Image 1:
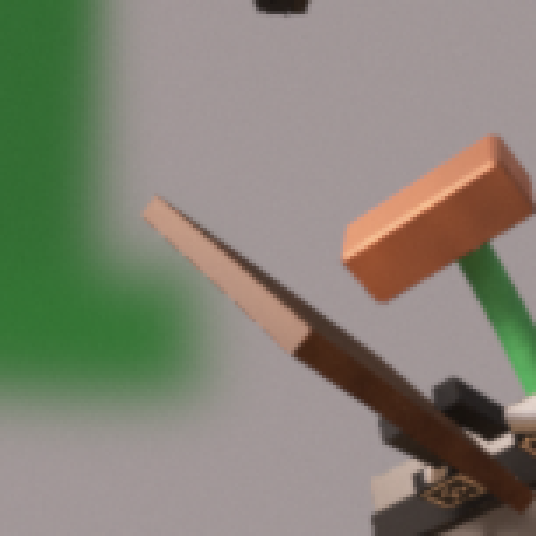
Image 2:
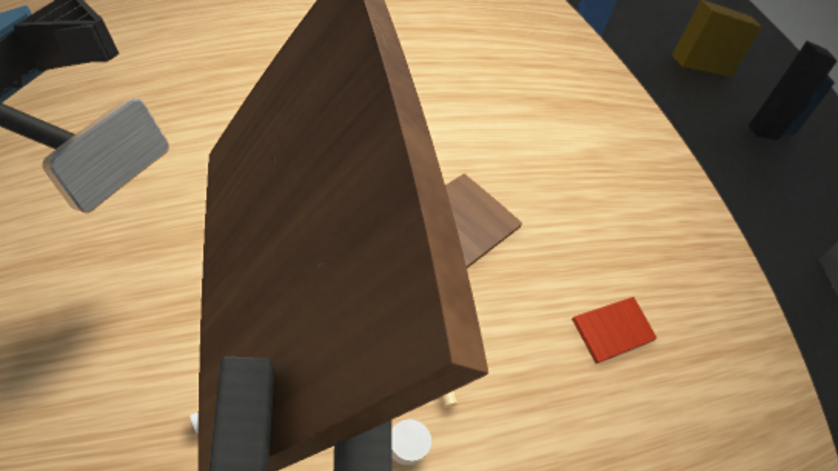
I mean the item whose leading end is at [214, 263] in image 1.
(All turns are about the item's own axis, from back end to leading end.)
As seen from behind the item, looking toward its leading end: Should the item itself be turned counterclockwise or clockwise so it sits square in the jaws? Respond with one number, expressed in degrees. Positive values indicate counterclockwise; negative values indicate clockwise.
31
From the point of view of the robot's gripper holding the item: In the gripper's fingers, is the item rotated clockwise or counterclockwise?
clockwise
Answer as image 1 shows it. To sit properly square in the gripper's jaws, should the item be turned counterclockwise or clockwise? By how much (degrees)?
clockwise, 31 degrees
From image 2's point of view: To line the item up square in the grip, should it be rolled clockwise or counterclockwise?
counterclockwise
